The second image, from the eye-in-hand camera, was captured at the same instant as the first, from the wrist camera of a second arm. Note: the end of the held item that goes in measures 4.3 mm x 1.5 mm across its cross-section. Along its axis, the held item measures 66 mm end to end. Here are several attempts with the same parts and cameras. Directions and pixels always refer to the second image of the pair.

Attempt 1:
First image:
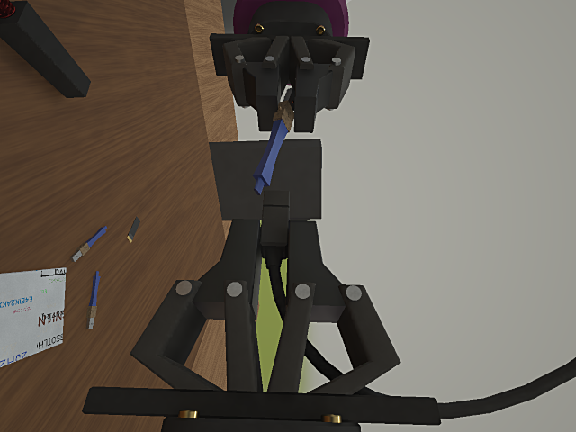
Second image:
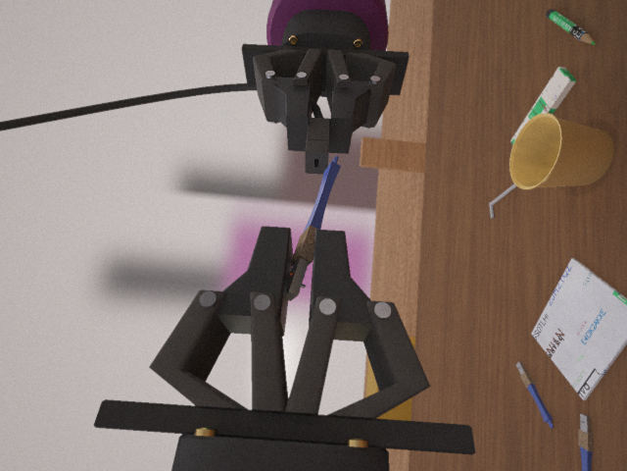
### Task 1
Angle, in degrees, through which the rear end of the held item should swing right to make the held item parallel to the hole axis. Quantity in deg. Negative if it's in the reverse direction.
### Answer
11
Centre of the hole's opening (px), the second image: (316,163)

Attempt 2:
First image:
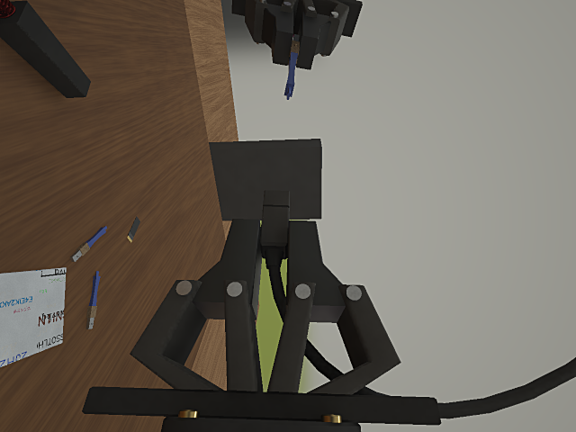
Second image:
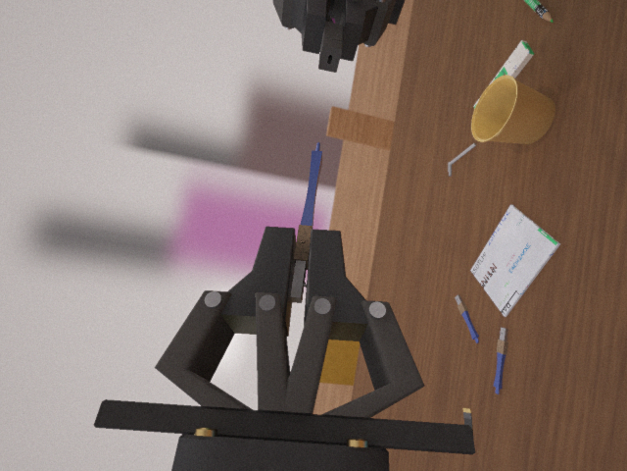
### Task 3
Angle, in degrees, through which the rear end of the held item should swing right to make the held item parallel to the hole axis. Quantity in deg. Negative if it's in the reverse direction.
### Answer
3
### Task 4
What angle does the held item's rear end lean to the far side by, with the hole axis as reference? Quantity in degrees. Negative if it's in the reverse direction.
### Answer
4
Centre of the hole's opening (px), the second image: (329,59)
